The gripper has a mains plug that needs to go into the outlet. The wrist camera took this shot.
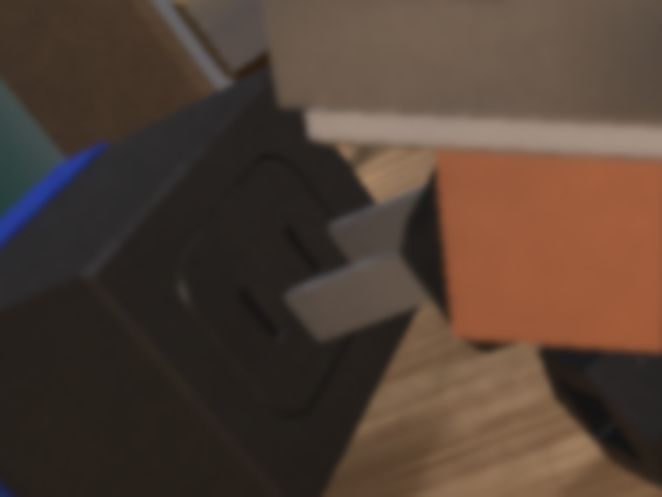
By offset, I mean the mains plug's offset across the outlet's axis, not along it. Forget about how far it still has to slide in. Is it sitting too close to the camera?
Yes
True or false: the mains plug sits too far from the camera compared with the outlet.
False
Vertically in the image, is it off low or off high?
Low
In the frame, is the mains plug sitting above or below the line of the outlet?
Below
